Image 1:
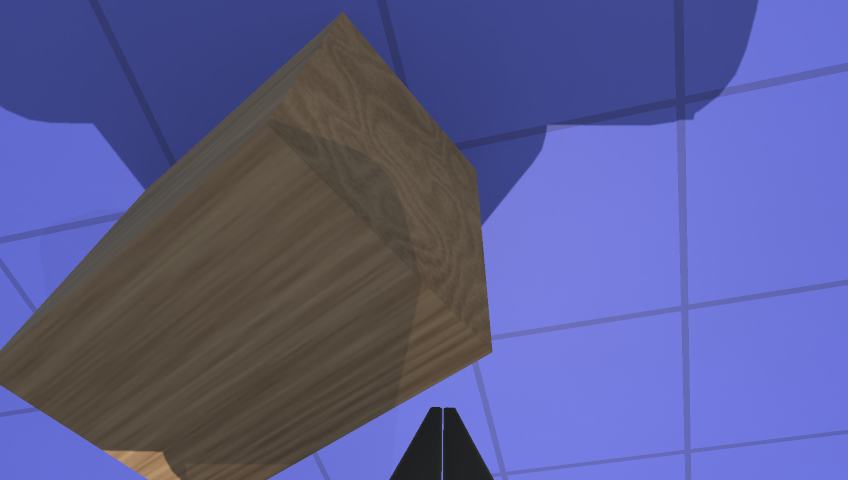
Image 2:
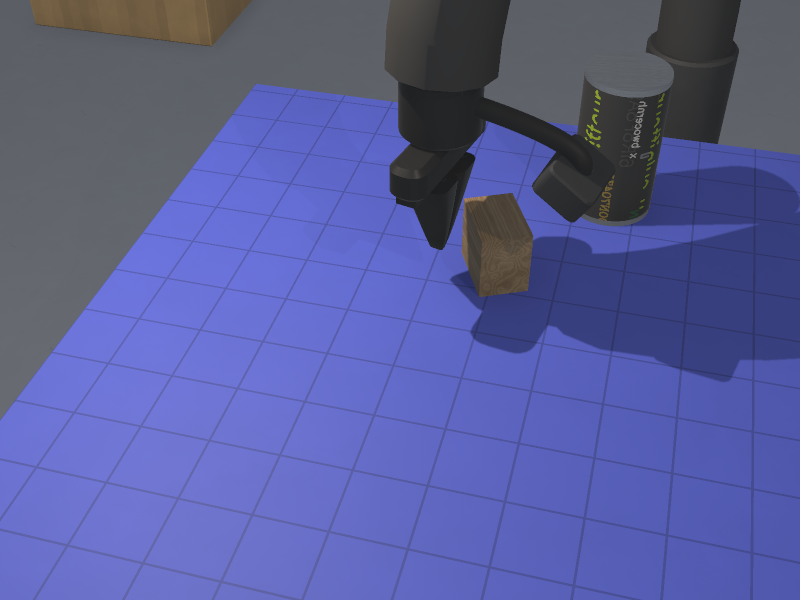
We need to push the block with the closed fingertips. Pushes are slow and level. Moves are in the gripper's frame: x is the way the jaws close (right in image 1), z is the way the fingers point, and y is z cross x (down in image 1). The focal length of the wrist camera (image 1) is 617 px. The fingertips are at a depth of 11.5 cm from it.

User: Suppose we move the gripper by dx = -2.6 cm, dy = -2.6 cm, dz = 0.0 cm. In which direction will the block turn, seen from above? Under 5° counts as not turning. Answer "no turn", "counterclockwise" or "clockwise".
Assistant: clockwise

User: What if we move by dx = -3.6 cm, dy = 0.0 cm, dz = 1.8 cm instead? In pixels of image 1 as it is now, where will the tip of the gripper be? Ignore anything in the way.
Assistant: [275, 352]

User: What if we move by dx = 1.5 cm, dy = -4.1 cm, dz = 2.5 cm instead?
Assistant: [525, 162]

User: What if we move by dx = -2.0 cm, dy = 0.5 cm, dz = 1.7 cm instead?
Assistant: [347, 376]

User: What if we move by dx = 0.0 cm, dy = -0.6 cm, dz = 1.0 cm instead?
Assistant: [443, 361]
